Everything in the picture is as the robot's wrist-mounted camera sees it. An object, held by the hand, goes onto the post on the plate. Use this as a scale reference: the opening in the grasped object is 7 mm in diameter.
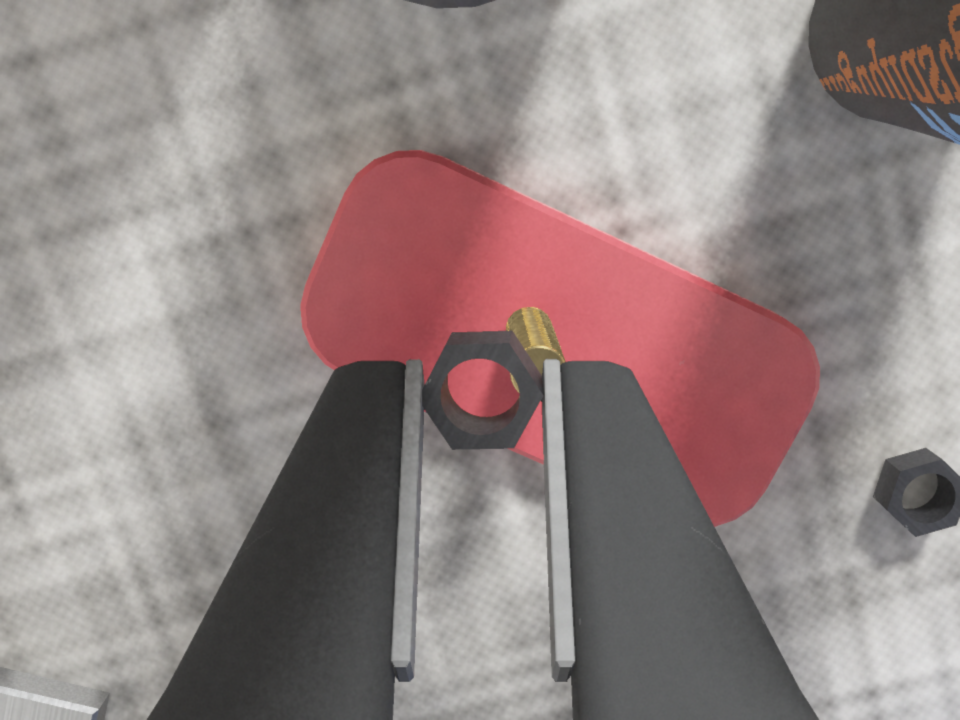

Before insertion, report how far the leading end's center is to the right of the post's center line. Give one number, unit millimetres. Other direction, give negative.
-5.5
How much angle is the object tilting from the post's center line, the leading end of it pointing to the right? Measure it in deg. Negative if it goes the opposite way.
+4.9
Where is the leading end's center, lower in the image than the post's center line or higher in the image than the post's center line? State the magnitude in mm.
higher, 1.5 mm
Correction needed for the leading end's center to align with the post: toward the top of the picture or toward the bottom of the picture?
down
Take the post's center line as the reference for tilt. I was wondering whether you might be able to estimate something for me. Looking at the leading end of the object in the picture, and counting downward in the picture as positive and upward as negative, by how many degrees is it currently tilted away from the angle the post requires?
-1.8°
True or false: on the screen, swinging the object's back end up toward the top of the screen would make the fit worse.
False
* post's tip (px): (539, 373)
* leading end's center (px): (485, 381)
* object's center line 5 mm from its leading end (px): (480, 397)
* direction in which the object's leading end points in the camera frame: [0.09, -0.25, 0.96]
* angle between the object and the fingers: 42.9°
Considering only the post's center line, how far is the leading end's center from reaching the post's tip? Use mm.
Hard to tell when looking along the axis: roughly 4 to 15 mm. A side view would settle it.
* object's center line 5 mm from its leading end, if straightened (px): (485, 395)
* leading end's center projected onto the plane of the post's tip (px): (484, 359)
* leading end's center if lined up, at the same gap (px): (544, 396)
